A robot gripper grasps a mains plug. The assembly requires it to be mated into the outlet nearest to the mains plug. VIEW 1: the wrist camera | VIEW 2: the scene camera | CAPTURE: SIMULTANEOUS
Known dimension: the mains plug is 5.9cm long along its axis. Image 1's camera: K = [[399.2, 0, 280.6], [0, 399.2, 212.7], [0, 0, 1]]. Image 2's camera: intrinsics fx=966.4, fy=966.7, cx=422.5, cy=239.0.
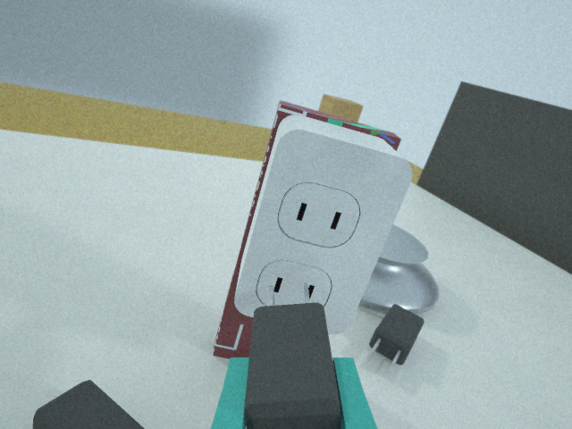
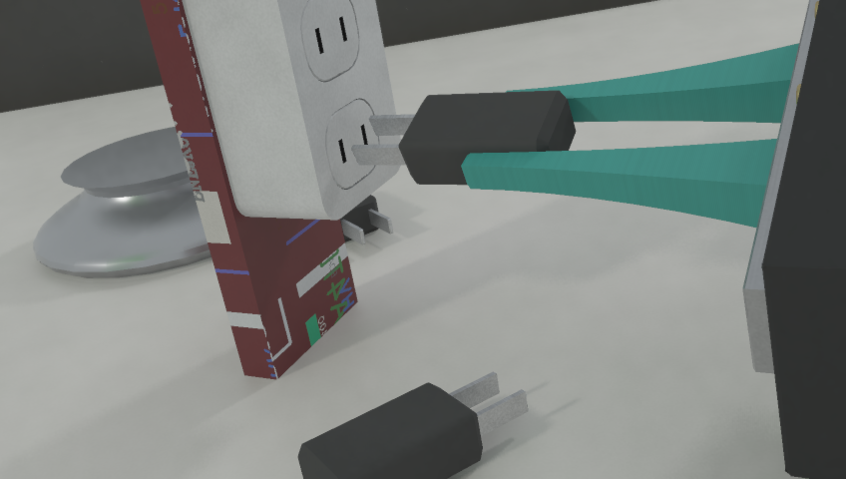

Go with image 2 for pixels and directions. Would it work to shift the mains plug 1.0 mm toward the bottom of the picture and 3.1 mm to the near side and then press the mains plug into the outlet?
No. That move goes the wrong way. Twist the mains plug 20.7 degrees clockwise, as seen from its tail end. Shift the mains plug 1.0 mm toward the bottom of the picture and 3.1 mm to the far side. Then slide it straight in.
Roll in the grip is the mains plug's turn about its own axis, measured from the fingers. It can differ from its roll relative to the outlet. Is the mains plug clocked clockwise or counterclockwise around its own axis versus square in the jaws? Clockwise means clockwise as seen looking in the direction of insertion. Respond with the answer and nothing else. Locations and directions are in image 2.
counterclockwise
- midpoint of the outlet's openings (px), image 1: [293, 288]
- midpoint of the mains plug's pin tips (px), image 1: [289, 291]
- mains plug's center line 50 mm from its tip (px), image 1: [292, 402]
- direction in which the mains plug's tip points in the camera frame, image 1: [0.00, -0.39, 0.92]
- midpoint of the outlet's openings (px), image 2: [353, 143]
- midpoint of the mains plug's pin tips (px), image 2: [363, 140]
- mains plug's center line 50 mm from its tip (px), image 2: [529, 138]
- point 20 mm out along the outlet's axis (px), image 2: [414, 143]
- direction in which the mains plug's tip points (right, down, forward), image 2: [-0.88, -0.04, 0.47]
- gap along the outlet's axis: 5.3 mm
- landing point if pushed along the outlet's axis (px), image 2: [347, 140]
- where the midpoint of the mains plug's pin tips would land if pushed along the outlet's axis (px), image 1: [288, 283]
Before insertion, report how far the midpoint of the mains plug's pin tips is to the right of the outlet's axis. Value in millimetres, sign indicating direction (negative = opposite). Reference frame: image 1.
-1.9
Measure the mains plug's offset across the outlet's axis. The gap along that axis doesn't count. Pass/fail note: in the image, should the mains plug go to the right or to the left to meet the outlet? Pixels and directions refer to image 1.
To the right
